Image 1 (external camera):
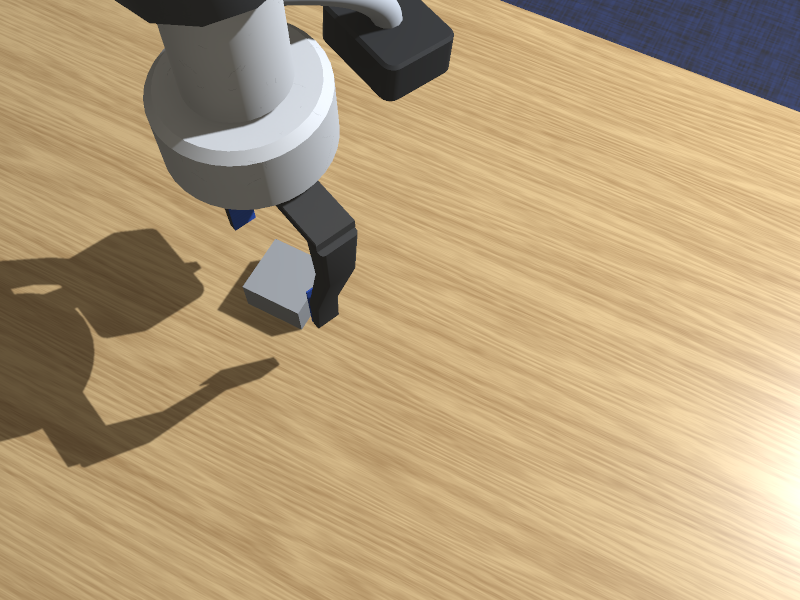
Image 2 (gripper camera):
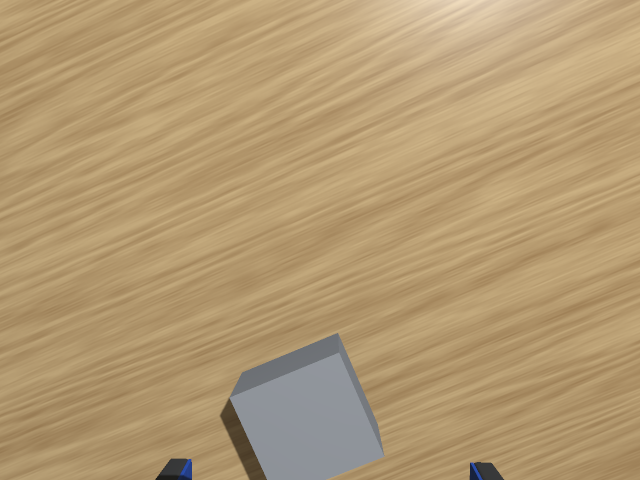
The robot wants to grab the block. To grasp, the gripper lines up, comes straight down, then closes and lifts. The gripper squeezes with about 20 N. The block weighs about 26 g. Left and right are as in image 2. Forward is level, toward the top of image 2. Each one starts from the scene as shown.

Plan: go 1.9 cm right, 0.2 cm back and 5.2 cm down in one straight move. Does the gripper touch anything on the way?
Yes

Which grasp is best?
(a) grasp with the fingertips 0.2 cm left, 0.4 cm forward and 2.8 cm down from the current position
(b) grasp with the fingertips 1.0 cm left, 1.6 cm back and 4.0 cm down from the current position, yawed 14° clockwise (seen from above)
(a)
